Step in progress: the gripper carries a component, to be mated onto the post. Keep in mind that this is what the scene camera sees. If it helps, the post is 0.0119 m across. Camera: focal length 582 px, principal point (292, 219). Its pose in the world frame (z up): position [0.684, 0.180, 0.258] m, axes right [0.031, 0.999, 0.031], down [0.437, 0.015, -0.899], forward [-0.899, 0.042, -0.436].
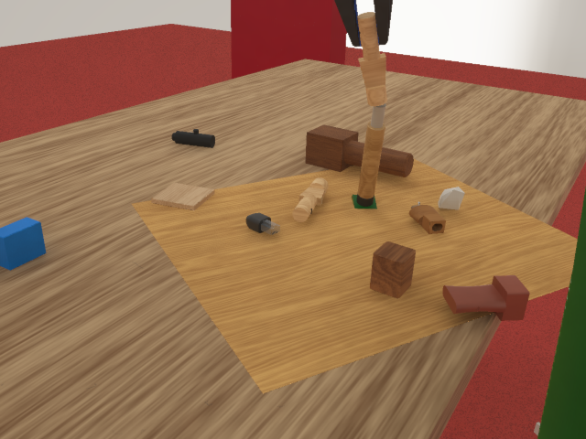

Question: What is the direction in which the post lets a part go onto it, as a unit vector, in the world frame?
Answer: [-0.26, 0.00, -0.97]
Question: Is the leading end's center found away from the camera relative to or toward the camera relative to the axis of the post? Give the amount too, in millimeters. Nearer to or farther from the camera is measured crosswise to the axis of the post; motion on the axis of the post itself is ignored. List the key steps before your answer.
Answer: Leading end at (377, 101), post at (379, 104)
Gap along the axis ≈ 3.1 mm
Pushed straight on, it lands at (377, 104)
Its miss has a component of 0.7 px toward the camera
Scale that way ≈ 0.52 px/mm
Offset = 0.7 / 0.52 = 1.3 mm
=> Toward, 1.3 mm
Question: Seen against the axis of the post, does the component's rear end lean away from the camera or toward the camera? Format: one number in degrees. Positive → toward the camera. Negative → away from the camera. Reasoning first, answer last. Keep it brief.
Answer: Leading end at (377, 101)
50 mm back along its center line: (371, 51)
If it were straight, that would be at (385, 51)
The difference has a component of 0.8 px away from the camera
At about 0.48 px/mm, that's 0.8 / 0.48 = 1.7 mm
Its rear end leans asin(1.7 / 50) = 2° that way, so its leading end points toward the camera
=> -2
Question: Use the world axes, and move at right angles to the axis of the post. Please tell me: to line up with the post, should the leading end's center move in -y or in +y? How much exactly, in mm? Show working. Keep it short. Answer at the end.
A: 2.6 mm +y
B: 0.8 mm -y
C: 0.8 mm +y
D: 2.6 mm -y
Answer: Move right ≈ 2.4 mm, along [0.20, 0.98, -0.05]
Move away from the camera ≈ 1.3 mm, along [-0.94, 0.21, 0.25]
y: 2.4 × 0.98 + 1.3 × 0.21 = 2.6 mm
=> A
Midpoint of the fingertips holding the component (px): (370, 45)
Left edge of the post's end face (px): (373, 103)
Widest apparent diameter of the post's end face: 13 px
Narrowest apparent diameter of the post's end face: 6 px
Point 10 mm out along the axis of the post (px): (381, 95)
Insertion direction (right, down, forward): [-0.04, 0.75, 0.65]
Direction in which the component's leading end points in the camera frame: [0.20, 0.79, 0.58]
